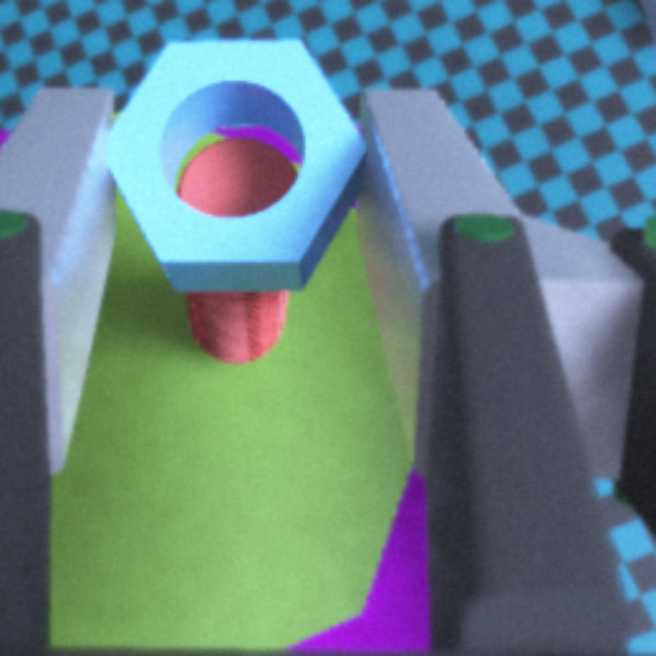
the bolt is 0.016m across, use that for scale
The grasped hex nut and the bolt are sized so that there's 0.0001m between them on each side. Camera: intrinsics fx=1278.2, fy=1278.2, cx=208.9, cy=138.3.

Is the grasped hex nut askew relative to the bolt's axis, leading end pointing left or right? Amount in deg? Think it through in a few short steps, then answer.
Leading end at (240, 186)
10 mm back along its center line: (234, 158)
If it were straight, that would be at (241, 157)
The difference has a component of 7.2 px left
At about 8.89 px/mm, that's 7.2 / 8.89 = 0.8 mm
Its tail end leans asin(0.8 / 10) = 5° that way, so its leading end points right
Answer: 5 degrees right
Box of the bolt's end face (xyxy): [181, 139, 299, 251]
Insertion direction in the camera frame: [0.01, 0.37, 0.93]
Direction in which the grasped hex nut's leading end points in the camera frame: [0.09, 0.35, 0.93]
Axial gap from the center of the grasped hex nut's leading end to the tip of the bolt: 2.8 mm
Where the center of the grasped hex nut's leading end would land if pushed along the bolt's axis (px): (240, 194)
